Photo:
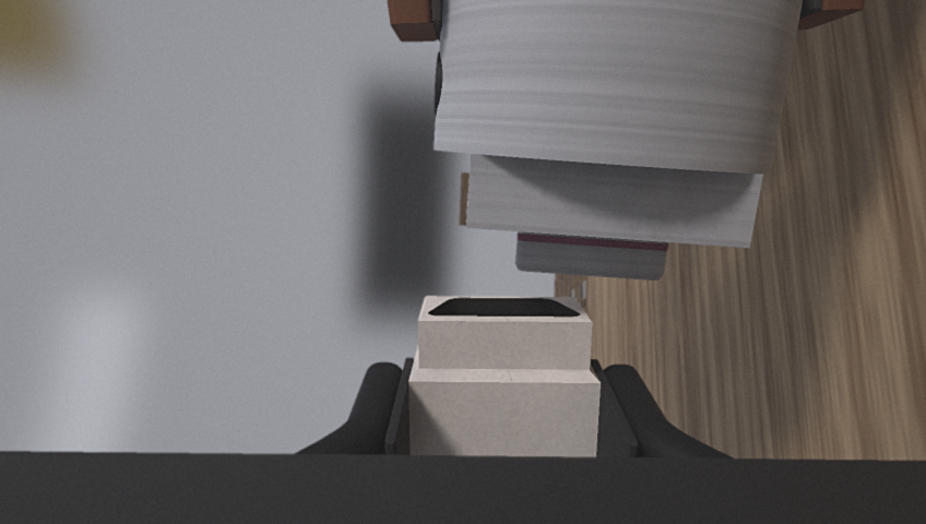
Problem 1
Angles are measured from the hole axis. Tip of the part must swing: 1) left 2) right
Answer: 2

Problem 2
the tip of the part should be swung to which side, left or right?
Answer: right

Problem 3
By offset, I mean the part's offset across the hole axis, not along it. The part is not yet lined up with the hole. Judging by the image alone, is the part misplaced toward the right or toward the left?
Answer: Toward the right

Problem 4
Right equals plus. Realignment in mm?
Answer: -13.2 mm

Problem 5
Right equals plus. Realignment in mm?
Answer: -13.2 mm
